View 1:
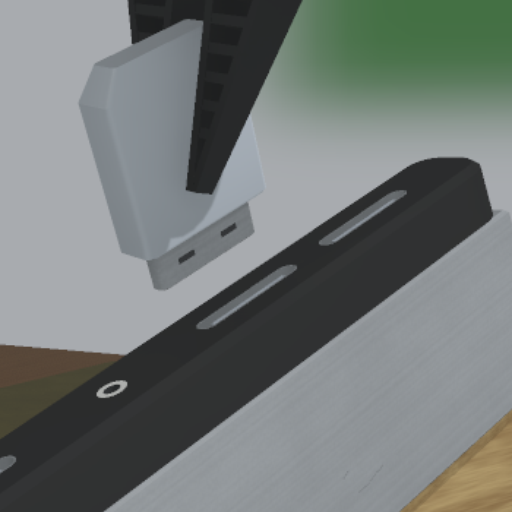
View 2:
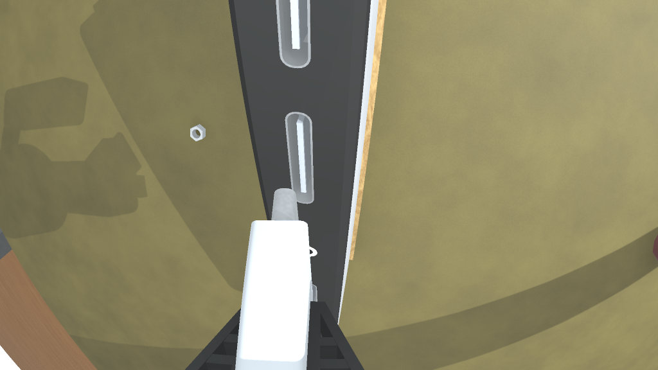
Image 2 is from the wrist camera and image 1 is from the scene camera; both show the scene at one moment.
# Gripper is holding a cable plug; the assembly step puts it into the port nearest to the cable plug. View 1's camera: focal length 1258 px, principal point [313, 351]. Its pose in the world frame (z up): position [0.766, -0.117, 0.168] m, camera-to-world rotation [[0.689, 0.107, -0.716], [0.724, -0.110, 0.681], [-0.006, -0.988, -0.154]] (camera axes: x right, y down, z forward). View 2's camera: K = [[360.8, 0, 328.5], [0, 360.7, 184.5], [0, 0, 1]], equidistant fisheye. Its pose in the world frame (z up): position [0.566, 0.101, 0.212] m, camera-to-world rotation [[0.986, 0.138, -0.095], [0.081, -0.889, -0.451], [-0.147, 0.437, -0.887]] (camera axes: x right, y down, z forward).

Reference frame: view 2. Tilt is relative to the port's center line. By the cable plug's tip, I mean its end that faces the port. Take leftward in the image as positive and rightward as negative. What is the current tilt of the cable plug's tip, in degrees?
10°

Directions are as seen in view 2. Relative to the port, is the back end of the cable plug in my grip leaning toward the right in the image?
Yes

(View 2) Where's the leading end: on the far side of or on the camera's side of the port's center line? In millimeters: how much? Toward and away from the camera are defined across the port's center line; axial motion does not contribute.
7 mm to the far side

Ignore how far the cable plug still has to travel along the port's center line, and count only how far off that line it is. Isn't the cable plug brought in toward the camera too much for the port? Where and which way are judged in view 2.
No
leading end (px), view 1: [205, 259]
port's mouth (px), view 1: [247, 296]
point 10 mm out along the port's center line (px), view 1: [233, 256]
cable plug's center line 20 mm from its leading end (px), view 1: [185, 176]
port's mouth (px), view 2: [301, 163]
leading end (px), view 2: [290, 228]
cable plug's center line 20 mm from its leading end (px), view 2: [285, 312]
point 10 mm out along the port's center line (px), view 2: [290, 197]
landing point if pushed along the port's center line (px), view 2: [302, 184]
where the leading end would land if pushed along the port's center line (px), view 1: [225, 311]
